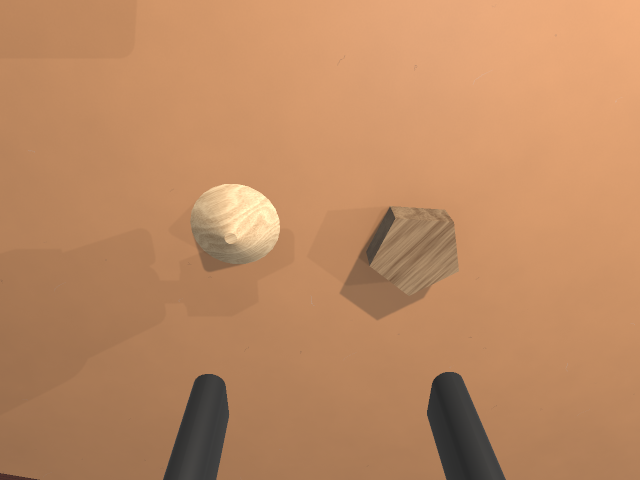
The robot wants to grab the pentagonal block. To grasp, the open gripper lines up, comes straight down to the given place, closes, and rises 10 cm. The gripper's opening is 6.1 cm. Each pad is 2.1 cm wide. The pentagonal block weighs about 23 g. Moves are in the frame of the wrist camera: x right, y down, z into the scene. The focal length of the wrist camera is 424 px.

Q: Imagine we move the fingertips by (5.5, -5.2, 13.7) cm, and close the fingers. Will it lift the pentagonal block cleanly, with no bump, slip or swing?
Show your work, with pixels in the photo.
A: Open fingertips: (363, 233) and (460, 233)
Their height above the table: 0.6 cm
Way in: clear.
The fingers overlap it by 1.3 cm from their tips.
Width at the pads: 4.8 cm
Once gripped, the pads press on it about 20° from head-on.
Weight: about 23 g
Center of mass: (414, 248), 0.9 cm horizontally from the middle of where it's gripped
The pads can hold that.
Answer: Yes

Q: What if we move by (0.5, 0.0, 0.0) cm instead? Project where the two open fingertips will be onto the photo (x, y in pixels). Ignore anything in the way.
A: (243, 397) and (443, 395)

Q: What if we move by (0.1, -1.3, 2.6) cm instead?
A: (246, 336) and (413, 335)
